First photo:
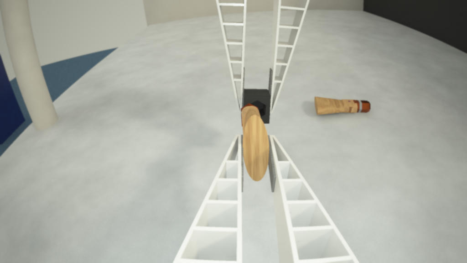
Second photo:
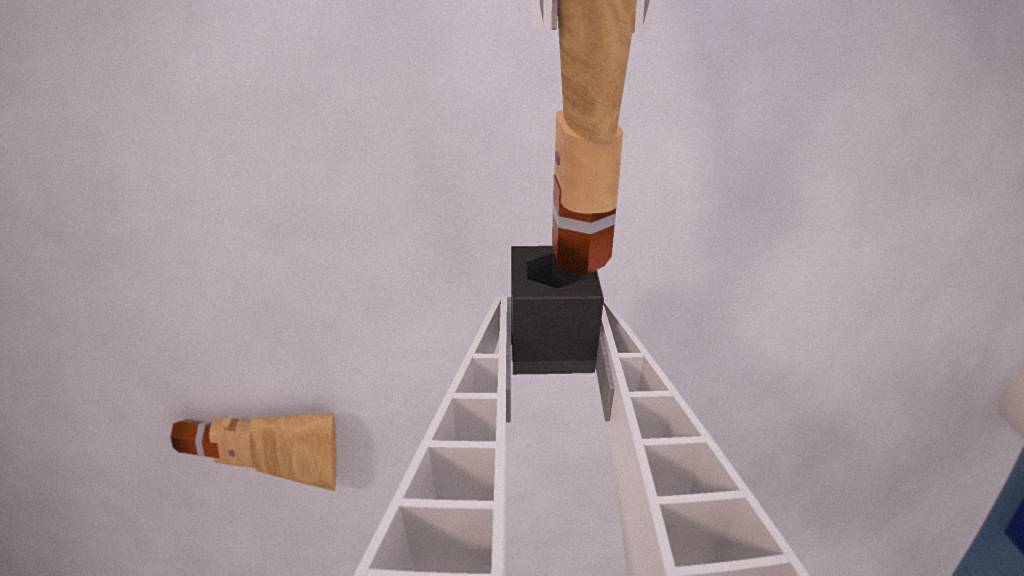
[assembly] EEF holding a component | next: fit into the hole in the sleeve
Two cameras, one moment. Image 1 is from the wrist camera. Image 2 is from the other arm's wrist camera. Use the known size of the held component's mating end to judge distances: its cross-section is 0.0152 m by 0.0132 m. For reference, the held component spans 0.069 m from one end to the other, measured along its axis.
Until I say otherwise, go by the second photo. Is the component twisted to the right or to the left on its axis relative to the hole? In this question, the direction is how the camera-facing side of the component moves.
Right

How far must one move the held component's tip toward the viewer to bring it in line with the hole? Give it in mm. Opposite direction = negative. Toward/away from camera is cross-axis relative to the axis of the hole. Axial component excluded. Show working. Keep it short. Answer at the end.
The second photo: tip at [580, 261], hole at [554, 269]
The first photo: tip at [249, 111], hole at [257, 110]
Let g be the gap along the axis, d the offset away from the second photo's camera, and s the offset to the right in the second photo
s ≈ 6.1 mm
In the second photo it looks 2.3 mm out along the axis: 0.83 g + 0.55 d - 0.01 s = 2.3
In the first photo it looks -0.3 mm out along the axis: 0.31 g + 0.88 d - 0.36 s = -0.3
Solving: g = 1.8 mm, d = 1.5 mm
Answer: +1.5

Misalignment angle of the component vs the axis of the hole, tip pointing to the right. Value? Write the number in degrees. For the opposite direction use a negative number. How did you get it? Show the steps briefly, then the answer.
Tip at [580, 261]
50 mm back along its center line: [591, 55]
If it were straight, that would be at [594, 55]
The difference has a component of 2.9 px to the left
At about 4.91 px/mm, that's 2.9 / 4.91 = 0.6 mm
Its rear end leans asin(0.6 / 50) = 1° that way, so its tip points to the right
Answer: +1
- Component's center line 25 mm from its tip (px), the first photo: [251, 122]
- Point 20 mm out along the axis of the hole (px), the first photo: [259, 118]
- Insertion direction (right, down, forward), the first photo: [0.01, -0.38, 0.93]
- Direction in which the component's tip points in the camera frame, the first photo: [0.00, -0.37, 0.93]
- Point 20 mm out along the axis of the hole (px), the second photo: [558, 195]
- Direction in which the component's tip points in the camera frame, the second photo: [0.01, 0.81, 0.58]
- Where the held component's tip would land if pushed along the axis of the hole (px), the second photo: [580, 267]
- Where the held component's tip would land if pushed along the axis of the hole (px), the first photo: [249, 110]

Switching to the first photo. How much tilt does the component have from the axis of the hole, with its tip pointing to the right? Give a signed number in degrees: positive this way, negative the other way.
-1

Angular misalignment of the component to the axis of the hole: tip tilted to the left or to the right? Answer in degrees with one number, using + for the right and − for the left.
-1
